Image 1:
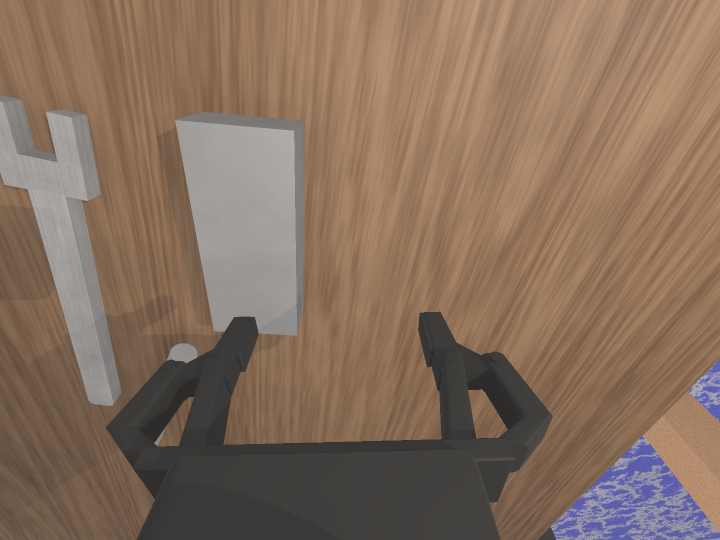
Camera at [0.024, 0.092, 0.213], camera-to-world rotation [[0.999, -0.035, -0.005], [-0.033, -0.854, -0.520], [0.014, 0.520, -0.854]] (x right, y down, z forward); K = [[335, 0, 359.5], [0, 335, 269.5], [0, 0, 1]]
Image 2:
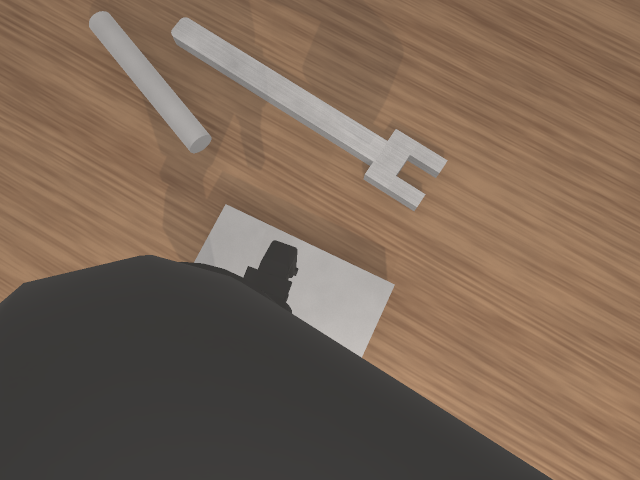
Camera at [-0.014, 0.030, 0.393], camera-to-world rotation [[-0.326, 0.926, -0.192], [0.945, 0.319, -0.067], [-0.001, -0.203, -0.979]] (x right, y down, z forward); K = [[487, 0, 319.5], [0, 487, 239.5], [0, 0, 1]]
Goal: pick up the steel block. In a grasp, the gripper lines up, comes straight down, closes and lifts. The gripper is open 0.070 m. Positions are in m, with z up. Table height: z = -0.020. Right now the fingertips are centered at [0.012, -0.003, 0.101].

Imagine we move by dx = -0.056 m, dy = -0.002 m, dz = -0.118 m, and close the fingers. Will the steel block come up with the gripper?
No.

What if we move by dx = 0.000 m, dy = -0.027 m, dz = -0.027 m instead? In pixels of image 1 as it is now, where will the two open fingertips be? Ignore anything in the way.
[278, 331] and [407, 328]

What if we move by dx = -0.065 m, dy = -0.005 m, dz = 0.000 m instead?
[111, 338] and [269, 334]
